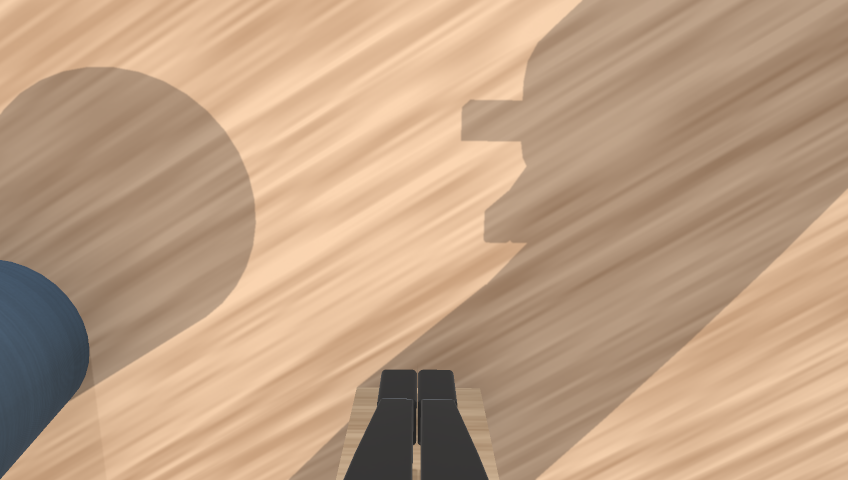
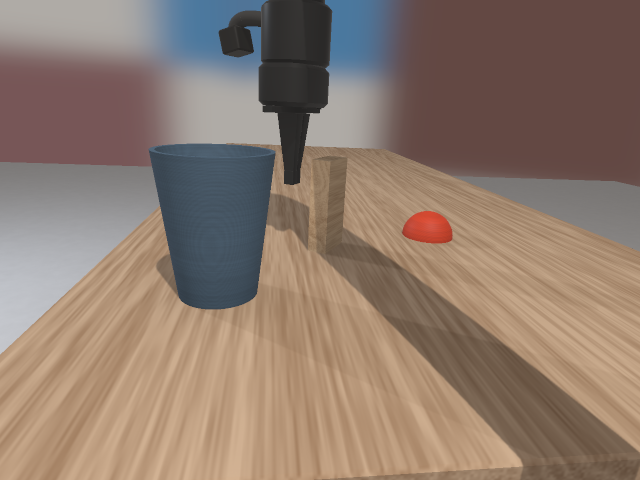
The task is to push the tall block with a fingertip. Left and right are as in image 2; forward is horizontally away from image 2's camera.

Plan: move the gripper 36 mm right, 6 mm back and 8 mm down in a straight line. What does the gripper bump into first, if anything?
The tall block
